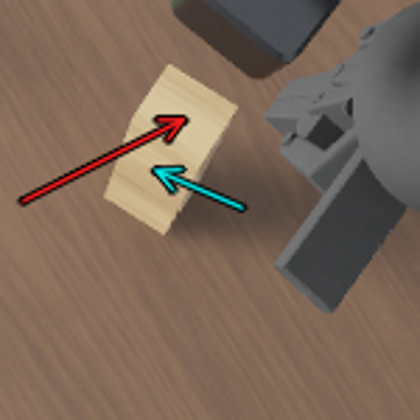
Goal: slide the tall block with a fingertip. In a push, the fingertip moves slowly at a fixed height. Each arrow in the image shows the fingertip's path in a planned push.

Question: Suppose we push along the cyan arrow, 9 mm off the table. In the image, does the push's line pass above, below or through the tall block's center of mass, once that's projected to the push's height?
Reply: Above it

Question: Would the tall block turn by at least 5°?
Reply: Yes
